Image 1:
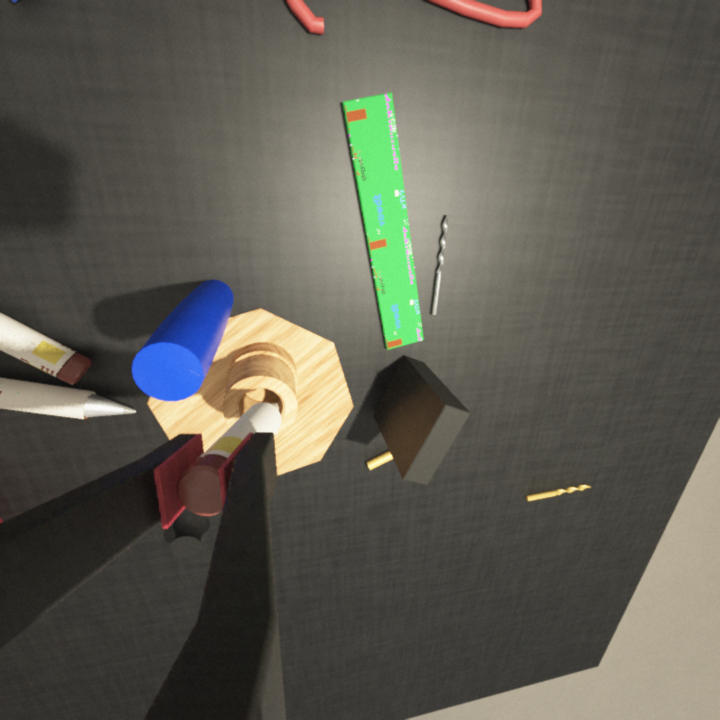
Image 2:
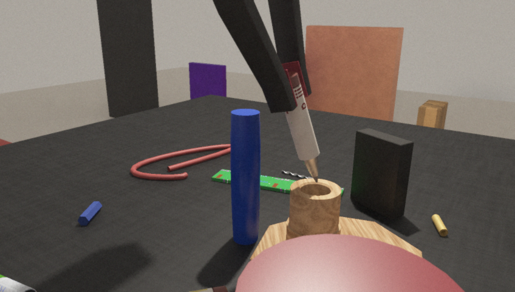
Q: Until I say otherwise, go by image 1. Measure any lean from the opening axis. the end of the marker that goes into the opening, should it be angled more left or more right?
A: left

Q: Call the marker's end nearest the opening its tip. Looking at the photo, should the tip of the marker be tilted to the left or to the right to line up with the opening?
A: To the left.

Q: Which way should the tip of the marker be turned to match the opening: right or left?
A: Left

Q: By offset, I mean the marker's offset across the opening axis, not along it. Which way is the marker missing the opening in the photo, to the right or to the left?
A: It's missing it to the right.

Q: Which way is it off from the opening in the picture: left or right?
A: Right

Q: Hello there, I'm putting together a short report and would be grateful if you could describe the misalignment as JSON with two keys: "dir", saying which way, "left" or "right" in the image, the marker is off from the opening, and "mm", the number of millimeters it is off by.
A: {"dir": "right", "mm": 8}

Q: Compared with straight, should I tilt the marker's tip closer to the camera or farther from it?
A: Closer to the camera.

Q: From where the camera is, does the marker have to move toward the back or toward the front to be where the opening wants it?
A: back
